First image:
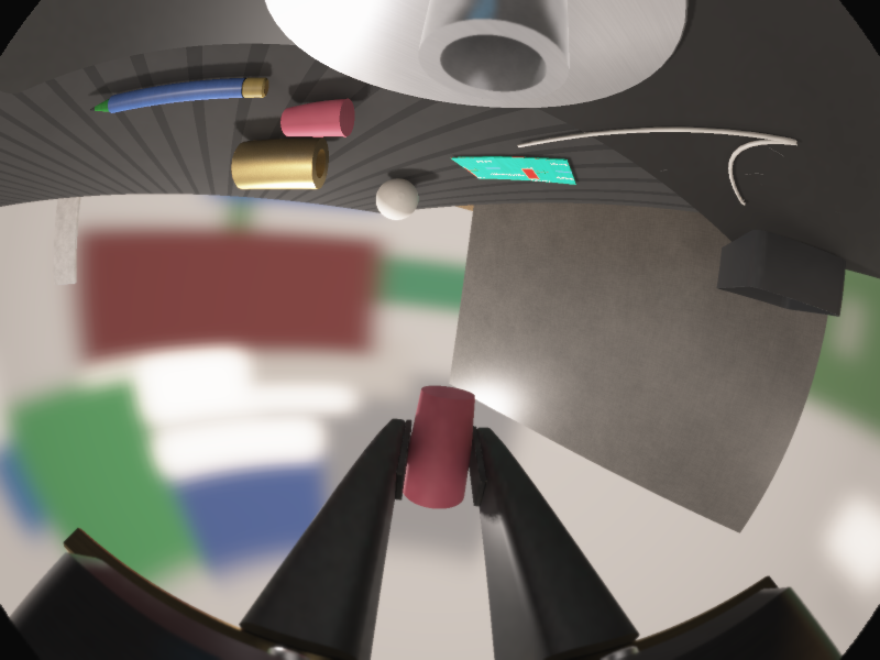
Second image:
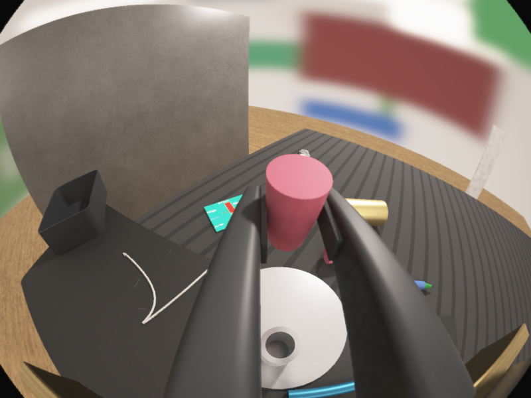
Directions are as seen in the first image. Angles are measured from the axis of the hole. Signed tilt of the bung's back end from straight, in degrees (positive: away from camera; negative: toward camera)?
-10°
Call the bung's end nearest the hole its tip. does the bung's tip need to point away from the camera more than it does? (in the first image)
no
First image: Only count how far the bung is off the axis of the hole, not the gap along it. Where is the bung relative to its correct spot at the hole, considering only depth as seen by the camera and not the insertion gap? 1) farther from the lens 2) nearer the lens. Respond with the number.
1
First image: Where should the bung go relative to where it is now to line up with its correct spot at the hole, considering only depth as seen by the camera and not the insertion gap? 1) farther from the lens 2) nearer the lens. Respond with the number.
2
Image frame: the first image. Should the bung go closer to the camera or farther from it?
Closer
